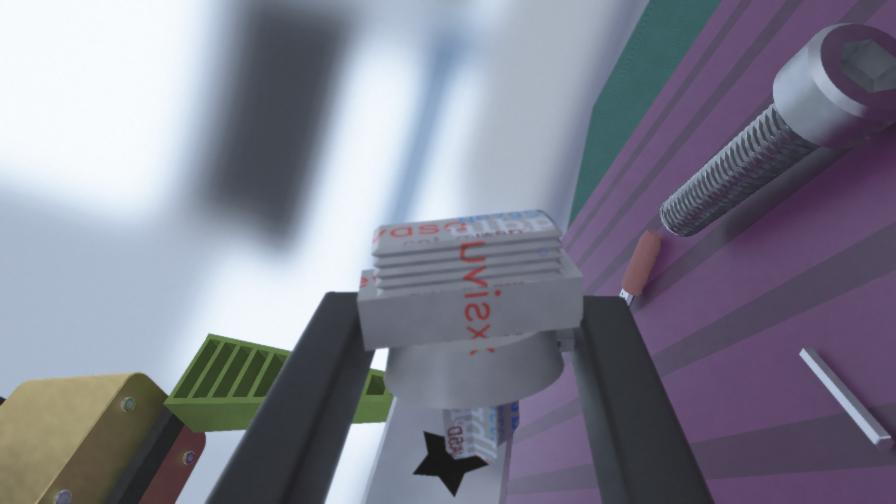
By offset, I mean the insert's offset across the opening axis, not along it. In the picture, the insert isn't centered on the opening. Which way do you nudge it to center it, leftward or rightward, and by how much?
Leftward, 7.7 mm
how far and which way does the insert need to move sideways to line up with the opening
7.7 mm left
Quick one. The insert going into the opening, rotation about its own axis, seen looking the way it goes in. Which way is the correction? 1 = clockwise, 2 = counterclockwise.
1
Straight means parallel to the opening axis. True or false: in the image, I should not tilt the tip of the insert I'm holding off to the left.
False
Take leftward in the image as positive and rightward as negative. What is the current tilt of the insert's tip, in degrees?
-3°
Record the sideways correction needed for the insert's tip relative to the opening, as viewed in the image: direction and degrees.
Left, 3°
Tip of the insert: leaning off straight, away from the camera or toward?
Toward
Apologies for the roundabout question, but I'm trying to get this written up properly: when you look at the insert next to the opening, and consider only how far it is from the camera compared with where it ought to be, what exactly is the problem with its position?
It's too close to the camera
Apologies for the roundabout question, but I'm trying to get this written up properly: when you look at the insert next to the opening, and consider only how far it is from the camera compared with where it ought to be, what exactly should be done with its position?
Move it farther from the camera
